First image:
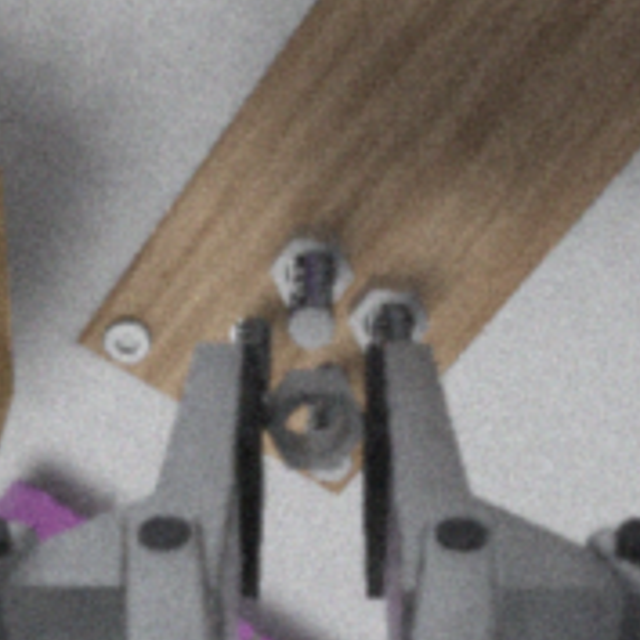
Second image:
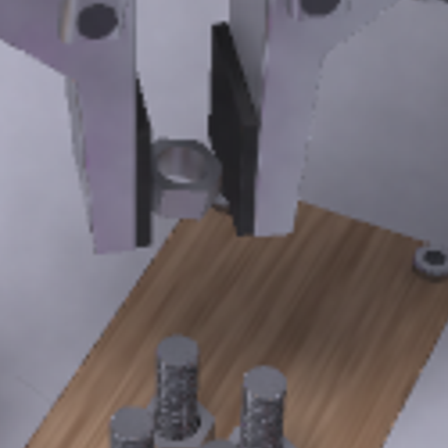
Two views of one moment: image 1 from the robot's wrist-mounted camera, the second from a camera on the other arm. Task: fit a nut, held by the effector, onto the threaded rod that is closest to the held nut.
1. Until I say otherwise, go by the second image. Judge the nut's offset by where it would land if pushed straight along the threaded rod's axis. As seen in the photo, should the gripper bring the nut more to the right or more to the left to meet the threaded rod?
It should bring it more to the right.
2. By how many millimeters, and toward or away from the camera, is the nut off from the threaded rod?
4.0 mm away from the camera.
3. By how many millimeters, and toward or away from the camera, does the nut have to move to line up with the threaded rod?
4.0 mm toward the camera.
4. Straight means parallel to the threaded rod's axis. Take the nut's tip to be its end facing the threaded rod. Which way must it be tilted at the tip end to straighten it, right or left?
right
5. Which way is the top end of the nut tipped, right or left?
It's tipped right.
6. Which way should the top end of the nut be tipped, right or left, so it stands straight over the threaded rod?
It should be tipped left.
